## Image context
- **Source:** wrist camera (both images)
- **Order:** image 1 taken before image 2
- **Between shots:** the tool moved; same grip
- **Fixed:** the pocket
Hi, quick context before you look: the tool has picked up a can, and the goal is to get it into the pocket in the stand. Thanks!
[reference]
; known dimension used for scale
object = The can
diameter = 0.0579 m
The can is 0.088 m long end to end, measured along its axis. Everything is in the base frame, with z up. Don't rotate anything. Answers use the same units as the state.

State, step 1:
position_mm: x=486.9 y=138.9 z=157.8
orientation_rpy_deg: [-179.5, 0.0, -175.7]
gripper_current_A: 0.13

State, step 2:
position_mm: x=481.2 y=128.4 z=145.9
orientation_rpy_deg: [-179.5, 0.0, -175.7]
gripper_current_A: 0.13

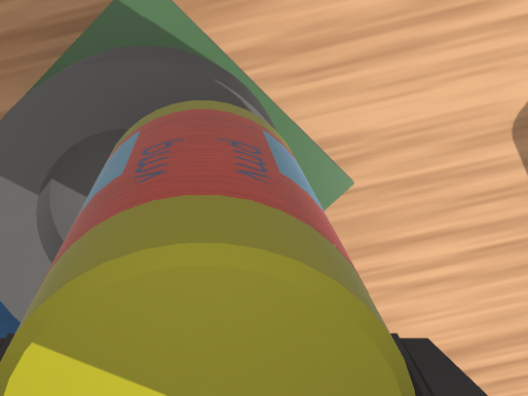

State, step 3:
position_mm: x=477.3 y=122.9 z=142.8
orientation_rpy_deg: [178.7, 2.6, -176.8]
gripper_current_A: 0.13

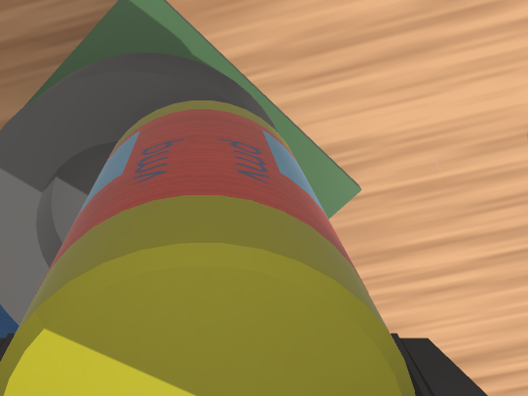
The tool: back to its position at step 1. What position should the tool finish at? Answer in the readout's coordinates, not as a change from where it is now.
x=486.9 y=138.9 z=157.8
